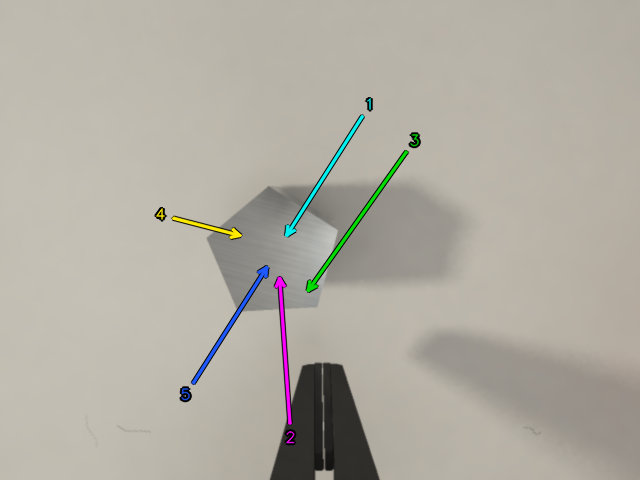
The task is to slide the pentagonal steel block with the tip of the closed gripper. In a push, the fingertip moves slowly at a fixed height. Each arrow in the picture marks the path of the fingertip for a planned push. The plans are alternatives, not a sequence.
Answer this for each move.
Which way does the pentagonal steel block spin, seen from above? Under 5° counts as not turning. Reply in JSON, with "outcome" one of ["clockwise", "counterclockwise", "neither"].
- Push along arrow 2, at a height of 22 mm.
{"outcome": "neither"}
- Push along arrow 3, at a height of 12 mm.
{"outcome": "clockwise"}
